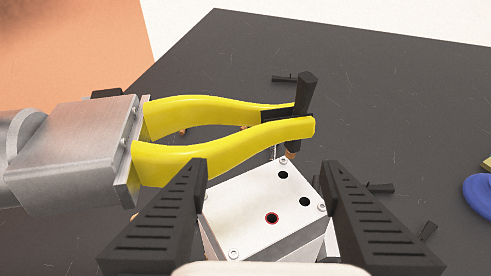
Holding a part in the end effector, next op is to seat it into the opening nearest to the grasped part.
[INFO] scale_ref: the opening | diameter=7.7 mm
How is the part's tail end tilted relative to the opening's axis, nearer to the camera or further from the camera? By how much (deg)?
1.1 degrees further
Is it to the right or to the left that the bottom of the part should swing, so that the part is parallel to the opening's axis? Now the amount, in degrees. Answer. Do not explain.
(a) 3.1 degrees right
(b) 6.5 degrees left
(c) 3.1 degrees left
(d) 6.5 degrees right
a
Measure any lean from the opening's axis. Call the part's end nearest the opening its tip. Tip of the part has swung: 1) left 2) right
1
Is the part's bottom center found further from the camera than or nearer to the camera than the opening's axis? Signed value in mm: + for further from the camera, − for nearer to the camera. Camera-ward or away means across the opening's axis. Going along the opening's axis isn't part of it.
-0.1
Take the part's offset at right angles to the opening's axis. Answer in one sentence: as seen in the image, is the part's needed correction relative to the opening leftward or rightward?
Its needed correction is leftward.
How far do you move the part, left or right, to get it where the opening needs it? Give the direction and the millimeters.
2.9 mm left
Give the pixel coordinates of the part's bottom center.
[289, 155]
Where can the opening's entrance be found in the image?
[283, 174]
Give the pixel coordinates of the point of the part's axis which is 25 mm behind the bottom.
[296, 129]
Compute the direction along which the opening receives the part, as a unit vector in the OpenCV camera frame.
[0.00, 0.70, 0.71]
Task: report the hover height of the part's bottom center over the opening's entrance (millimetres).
22.2
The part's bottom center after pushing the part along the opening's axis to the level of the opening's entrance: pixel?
[286, 175]
